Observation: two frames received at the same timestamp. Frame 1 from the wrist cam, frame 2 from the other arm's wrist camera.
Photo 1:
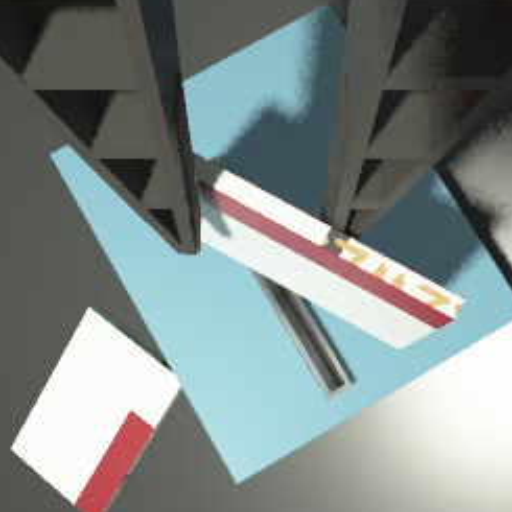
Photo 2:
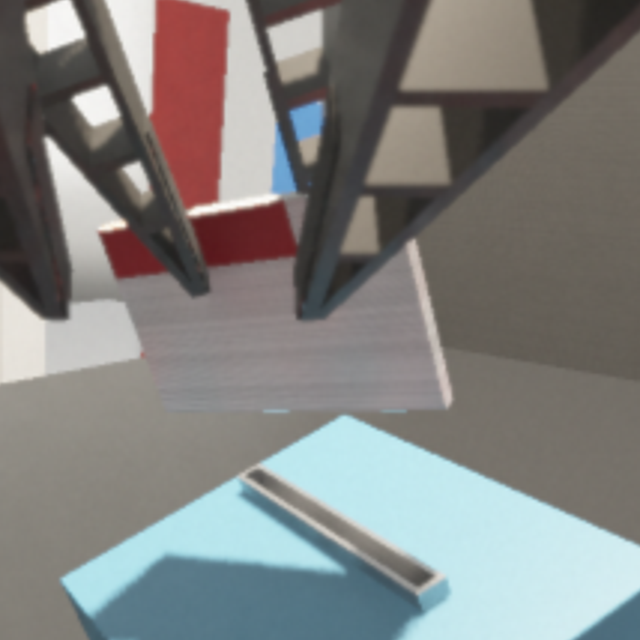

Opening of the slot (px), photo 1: (270, 274)
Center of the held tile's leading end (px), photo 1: (269, 268)
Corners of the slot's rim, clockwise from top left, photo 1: (198, 170), (213, 162), (345, 383), (330, 392)
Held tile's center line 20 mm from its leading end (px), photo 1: (270, 246)
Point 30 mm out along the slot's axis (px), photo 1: (272, 247)
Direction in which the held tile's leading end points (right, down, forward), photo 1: [0.00, 0.14, 0.99]
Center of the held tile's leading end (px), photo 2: (296, 407)
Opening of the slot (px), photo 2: (326, 519)
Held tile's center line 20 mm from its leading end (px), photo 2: (270, 324)
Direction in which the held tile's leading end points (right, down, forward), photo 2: [0.32, 0.85, 0.41]
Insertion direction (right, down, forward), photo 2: [0.32, 0.85, 0.41]
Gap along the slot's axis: 0.0266 m
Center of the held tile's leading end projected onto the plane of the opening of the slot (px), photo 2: (328, 508)
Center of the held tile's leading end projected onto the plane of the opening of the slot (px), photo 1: (267, 290)
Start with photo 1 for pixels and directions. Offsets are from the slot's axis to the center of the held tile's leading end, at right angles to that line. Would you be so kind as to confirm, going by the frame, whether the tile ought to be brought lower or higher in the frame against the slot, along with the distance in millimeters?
Higher, 4.0 mm
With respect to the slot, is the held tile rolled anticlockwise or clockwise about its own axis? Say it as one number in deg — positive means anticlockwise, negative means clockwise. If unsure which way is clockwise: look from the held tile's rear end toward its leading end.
31
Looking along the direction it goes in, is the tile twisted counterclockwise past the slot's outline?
Yes.
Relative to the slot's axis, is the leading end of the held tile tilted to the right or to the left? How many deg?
0°
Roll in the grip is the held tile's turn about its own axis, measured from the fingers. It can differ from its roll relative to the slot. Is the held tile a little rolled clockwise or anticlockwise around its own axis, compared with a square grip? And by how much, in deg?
Clockwise, 29°
